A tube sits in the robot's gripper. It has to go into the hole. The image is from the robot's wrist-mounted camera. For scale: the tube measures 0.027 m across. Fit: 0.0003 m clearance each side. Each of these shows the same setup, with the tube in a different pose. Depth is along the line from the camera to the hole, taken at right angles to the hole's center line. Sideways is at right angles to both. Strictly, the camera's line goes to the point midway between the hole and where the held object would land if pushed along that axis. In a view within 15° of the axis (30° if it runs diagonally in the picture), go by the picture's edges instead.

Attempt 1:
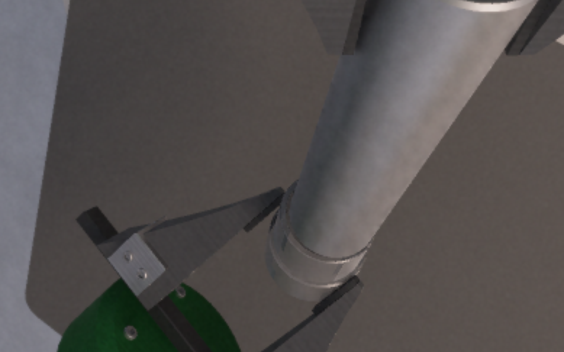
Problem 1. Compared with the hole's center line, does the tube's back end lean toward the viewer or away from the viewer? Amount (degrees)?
1.8° toward

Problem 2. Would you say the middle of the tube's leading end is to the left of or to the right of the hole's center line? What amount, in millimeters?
1 mm right

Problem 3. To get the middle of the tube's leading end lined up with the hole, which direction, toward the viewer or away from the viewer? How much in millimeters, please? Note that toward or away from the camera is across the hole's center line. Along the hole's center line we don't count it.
2 mm away

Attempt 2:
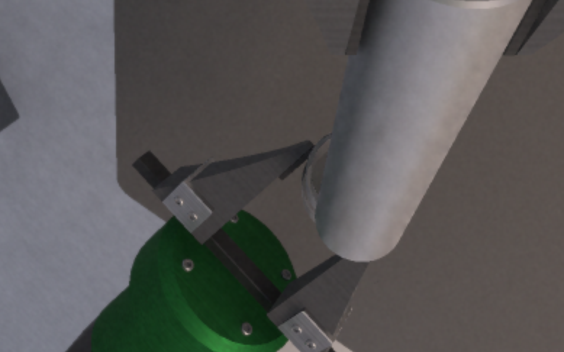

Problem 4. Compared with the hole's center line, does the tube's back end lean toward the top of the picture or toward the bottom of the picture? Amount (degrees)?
13.4° up

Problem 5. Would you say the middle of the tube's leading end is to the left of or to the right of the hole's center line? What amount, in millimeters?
0 mm

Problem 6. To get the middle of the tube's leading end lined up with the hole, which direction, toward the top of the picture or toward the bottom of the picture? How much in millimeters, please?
18 mm up

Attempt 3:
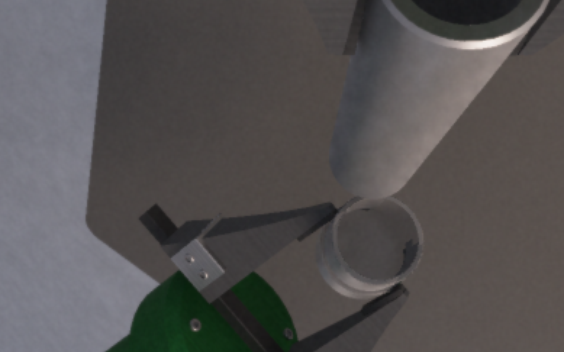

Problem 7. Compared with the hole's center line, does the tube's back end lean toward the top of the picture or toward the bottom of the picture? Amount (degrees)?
1.9° down

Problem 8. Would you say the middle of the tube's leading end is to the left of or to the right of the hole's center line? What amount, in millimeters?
4 mm left

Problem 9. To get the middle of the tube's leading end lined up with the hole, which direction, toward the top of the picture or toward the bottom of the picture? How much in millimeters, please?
22 mm down

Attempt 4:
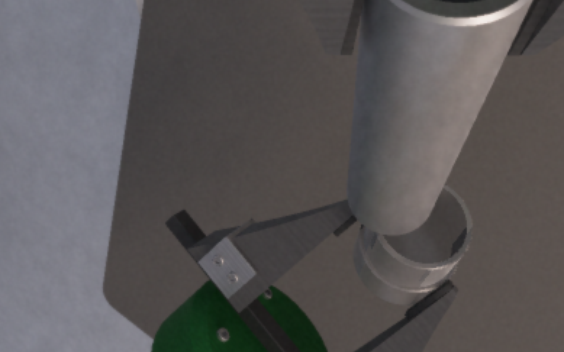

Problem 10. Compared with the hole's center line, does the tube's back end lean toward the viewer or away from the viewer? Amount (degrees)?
7.4° toward

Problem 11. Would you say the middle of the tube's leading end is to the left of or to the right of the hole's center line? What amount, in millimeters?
13 mm left

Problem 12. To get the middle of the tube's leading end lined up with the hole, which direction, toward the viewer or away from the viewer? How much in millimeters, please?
1 mm toward

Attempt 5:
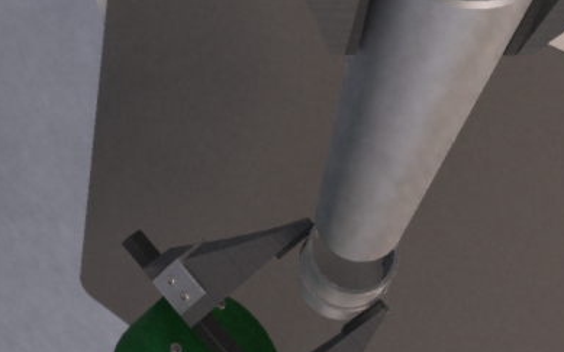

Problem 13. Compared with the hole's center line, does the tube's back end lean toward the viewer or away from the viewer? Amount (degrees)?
2.6° away

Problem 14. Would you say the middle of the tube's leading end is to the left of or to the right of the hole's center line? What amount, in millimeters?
3 mm left

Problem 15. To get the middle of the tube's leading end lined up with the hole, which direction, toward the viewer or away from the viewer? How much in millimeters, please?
1 mm toward

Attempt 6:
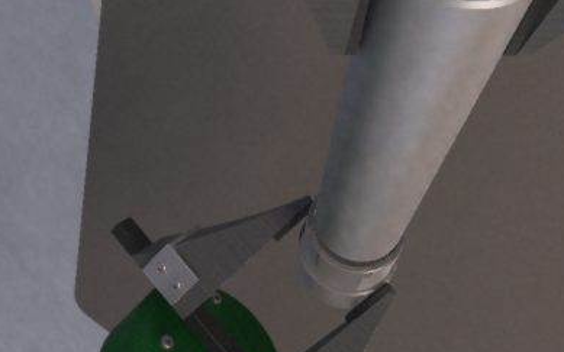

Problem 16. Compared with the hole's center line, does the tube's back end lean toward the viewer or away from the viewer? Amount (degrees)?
0.0°

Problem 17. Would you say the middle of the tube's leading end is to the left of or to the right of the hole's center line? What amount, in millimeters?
0 mm

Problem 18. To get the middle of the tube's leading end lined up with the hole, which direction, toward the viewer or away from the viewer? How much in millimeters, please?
0 mm

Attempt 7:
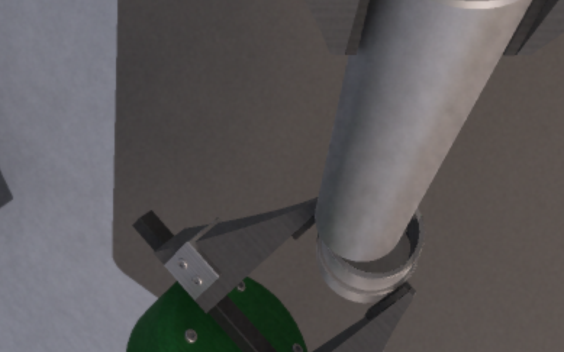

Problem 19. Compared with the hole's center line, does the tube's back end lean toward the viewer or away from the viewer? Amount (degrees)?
6.9° away

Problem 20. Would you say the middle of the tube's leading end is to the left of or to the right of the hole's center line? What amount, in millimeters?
5 mm left

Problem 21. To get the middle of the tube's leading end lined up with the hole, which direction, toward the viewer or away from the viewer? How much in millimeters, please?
1 mm toward

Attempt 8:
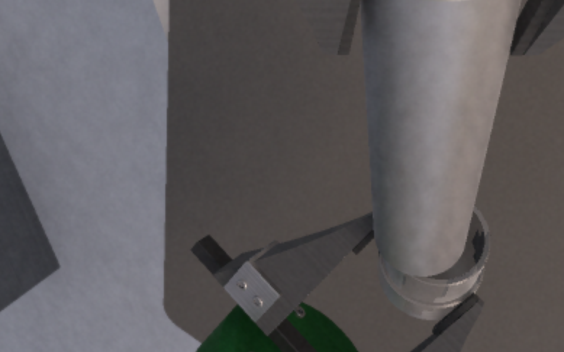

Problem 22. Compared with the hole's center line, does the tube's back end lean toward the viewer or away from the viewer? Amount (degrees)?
2.1° away

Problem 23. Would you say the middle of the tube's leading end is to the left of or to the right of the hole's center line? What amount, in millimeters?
5 mm left
